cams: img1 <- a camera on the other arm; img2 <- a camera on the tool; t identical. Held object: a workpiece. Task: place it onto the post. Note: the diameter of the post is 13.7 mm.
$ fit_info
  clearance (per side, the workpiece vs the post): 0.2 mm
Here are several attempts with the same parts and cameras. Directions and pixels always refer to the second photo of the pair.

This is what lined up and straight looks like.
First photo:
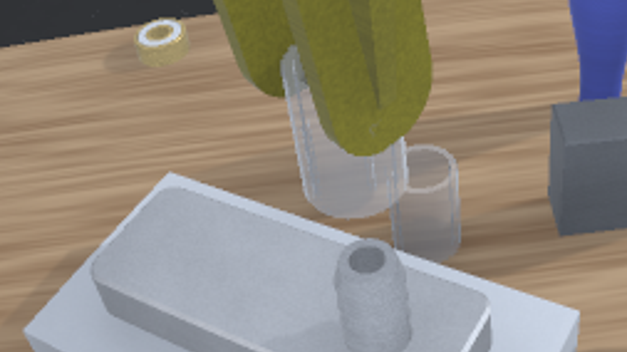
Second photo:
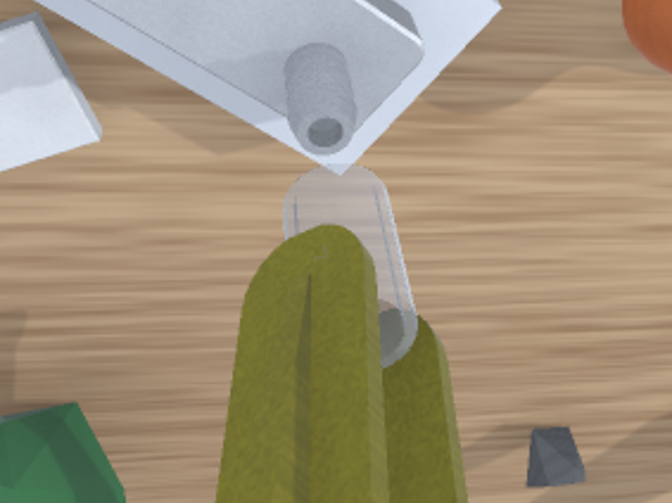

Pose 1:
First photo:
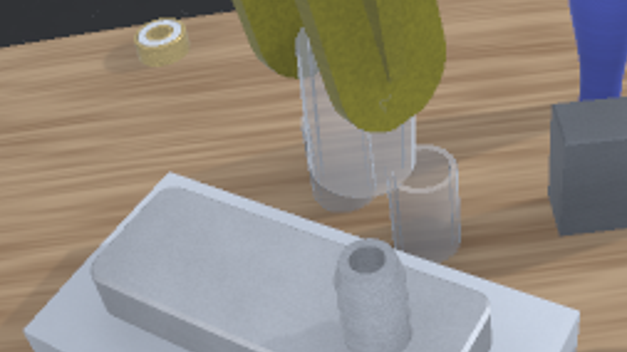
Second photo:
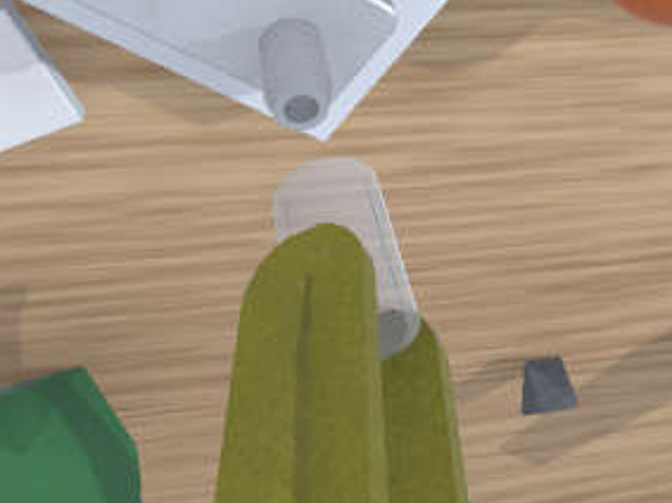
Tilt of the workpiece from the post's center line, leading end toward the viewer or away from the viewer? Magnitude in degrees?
5° toward
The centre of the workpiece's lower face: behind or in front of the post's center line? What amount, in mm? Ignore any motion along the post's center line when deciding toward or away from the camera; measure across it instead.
0.9 mm in front
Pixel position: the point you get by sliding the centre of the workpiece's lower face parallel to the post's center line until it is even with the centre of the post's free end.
[309, 103]

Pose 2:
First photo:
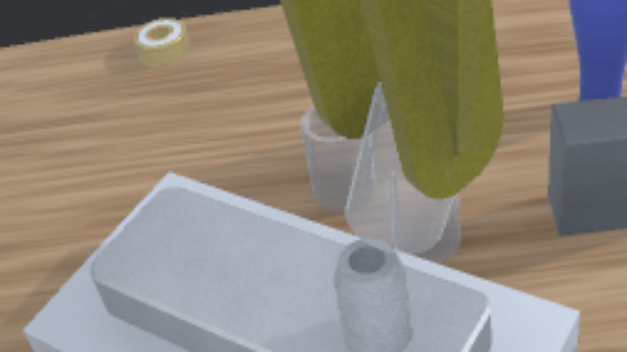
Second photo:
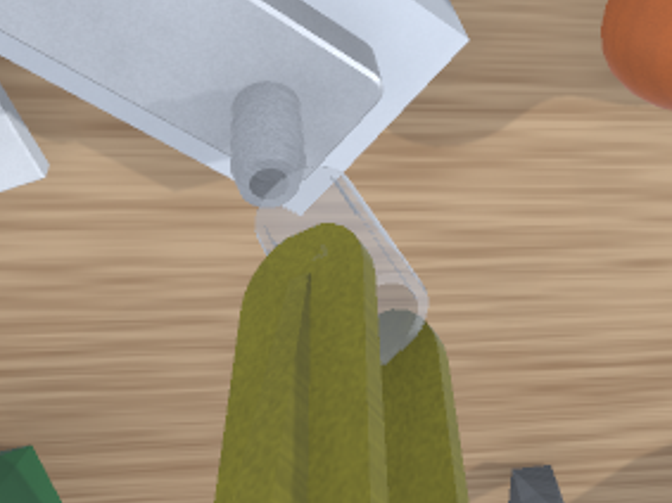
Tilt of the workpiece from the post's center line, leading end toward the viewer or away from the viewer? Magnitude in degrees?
2° away
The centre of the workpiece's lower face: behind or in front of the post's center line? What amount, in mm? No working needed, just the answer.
0.5 mm in front
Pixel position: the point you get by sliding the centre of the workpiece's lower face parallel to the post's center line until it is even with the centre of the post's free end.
[302, 178]
